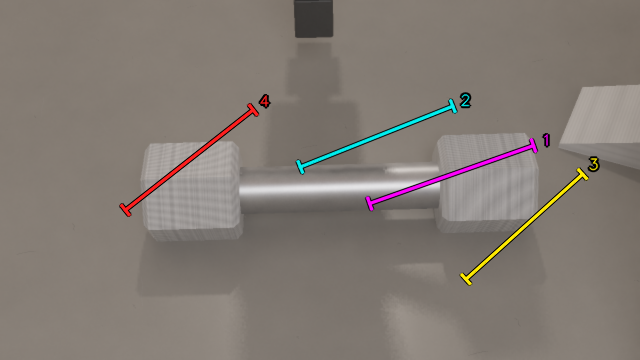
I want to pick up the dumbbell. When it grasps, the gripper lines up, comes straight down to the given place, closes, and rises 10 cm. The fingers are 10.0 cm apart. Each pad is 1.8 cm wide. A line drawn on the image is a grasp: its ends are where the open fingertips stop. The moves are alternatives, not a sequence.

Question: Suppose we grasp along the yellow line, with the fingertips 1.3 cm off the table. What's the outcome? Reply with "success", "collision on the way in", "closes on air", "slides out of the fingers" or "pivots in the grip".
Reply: slides out of the fingers

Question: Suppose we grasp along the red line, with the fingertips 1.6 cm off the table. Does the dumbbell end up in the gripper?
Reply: No

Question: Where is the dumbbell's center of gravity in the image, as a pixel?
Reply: [339, 187]
